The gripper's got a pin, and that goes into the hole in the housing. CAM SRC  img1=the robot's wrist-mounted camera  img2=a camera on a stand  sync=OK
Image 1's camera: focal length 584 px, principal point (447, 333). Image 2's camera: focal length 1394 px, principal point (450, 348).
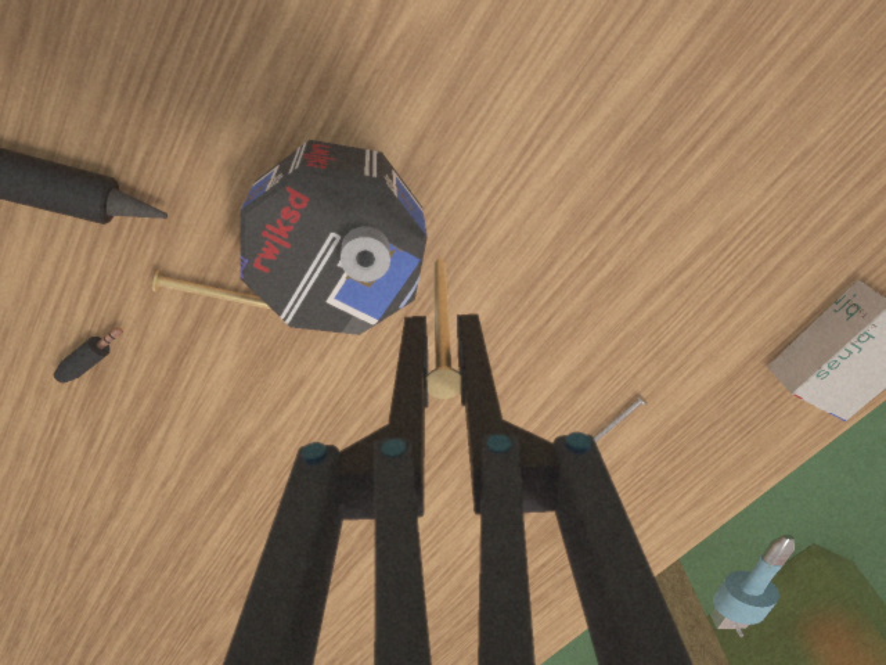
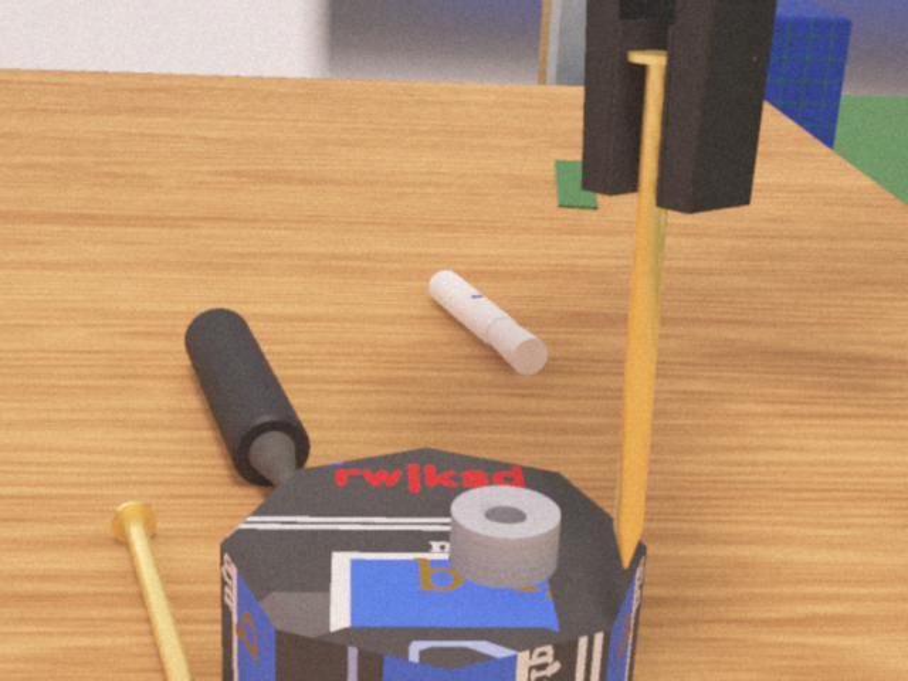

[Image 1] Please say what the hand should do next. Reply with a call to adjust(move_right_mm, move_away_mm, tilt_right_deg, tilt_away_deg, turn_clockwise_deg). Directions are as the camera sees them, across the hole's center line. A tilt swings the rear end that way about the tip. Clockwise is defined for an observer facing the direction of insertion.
adjust(-26.4, 0.2, 4, 2, 0)
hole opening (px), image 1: (365, 260)
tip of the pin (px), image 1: (439, 257)
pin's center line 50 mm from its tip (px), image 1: (442, 332)
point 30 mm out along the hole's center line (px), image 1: (363, 303)
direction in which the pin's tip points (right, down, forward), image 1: [-0.03, -0.53, 0.85]
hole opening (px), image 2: (505, 511)
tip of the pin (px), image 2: (625, 567)
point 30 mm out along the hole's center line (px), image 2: (517, 338)
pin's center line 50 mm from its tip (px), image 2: (650, 235)
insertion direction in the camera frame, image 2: [-0.04, 0.93, 0.37]
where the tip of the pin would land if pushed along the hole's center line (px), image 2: (623, 580)
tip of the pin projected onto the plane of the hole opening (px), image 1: (438, 254)
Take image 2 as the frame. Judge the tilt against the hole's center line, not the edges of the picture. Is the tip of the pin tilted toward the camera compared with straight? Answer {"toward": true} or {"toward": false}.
{"toward": true}
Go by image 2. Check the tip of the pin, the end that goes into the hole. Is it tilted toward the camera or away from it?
Toward the camera
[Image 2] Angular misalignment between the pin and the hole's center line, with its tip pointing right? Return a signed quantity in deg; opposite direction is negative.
1.3
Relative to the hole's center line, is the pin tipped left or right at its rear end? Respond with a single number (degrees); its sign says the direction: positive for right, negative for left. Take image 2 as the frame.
-1.3
